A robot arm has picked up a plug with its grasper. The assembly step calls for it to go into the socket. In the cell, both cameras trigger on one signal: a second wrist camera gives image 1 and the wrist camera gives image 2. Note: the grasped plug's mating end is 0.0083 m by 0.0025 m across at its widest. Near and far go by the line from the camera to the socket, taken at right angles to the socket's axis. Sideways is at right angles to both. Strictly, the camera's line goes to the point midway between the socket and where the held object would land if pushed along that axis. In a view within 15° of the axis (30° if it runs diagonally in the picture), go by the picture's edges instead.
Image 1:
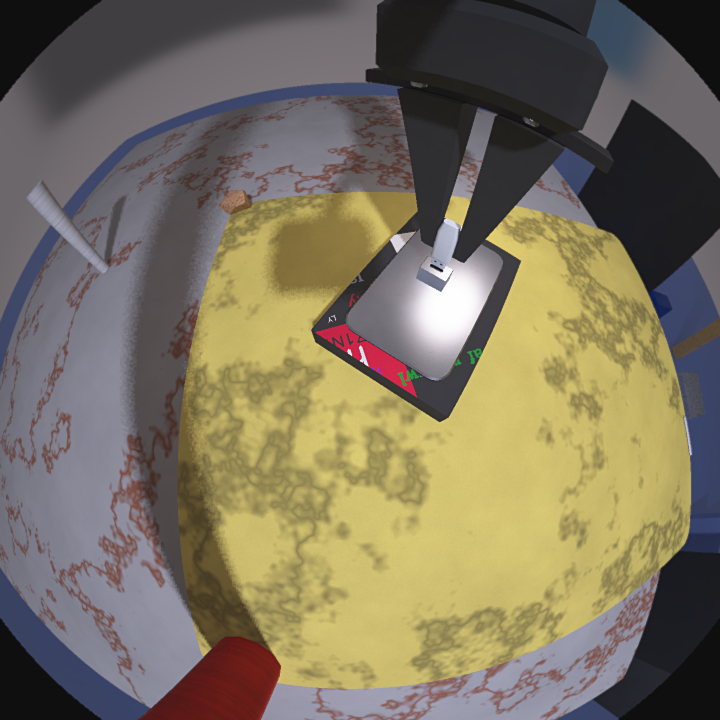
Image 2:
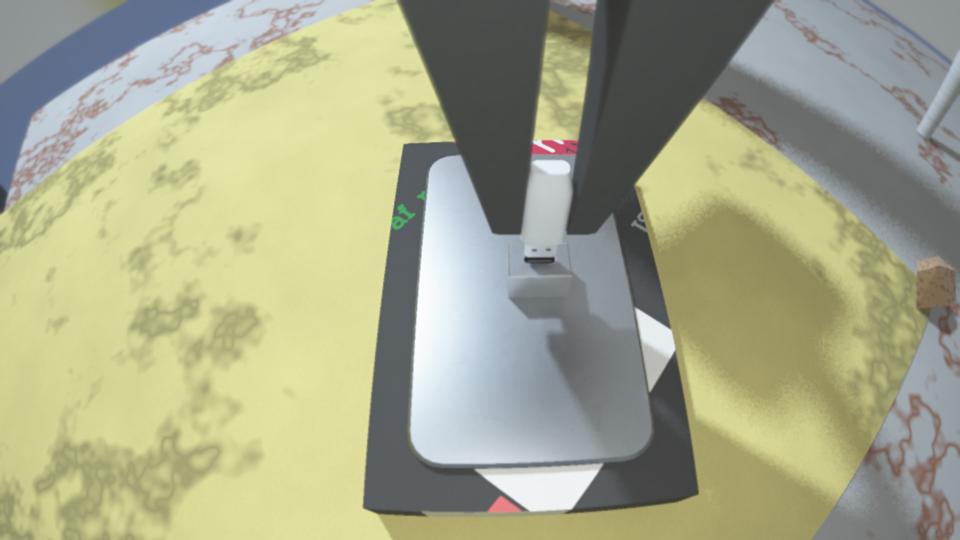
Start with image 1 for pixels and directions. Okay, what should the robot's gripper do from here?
It's lined up and straight, so guide it straight in.
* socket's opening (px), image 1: (436,268)
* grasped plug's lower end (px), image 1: (437,265)
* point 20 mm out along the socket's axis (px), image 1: (445,243)
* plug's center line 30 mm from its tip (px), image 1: (451,225)
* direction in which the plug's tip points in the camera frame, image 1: [0.00, 0.36, 0.93]
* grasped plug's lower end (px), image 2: (540,253)
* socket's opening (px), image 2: (539,259)
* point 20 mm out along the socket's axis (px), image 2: (545,209)
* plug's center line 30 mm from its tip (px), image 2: (550,171)
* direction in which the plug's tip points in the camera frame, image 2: [0.02, 0.55, 0.83]
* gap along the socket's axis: 2.6 mm
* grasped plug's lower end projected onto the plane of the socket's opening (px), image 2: (539,259)
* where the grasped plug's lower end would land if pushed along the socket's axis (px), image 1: (436,268)
